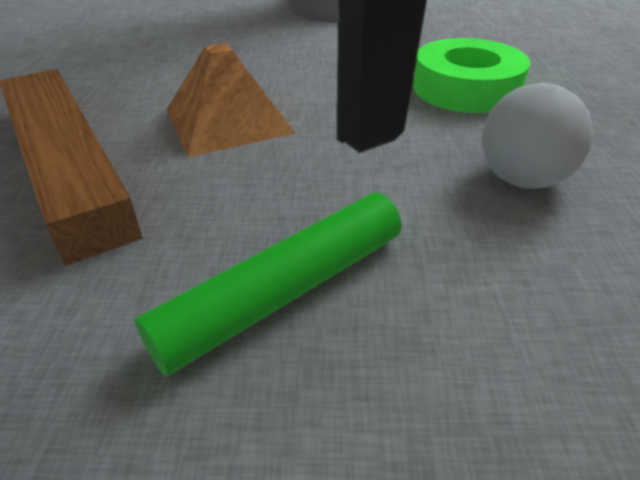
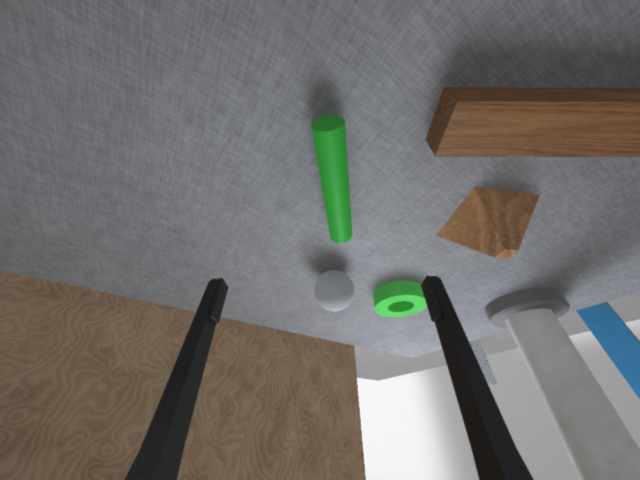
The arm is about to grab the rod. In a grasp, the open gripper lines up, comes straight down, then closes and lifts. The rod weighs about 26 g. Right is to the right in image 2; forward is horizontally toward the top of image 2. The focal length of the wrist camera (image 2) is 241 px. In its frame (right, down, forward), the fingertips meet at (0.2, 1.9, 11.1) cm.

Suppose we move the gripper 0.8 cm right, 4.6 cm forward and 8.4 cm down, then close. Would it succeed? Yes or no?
No

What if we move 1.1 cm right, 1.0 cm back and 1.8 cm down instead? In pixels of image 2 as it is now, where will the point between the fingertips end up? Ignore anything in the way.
(344, 261)

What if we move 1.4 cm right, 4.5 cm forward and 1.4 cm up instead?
(377, 241)

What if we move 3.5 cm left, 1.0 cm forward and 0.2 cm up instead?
(242, 273)

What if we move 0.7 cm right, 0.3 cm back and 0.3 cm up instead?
(338, 291)

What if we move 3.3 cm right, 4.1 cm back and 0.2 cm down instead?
(377, 313)

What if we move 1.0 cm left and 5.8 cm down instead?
(306, 198)

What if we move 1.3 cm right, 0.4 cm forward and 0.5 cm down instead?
(351, 267)

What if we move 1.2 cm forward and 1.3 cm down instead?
(324, 241)
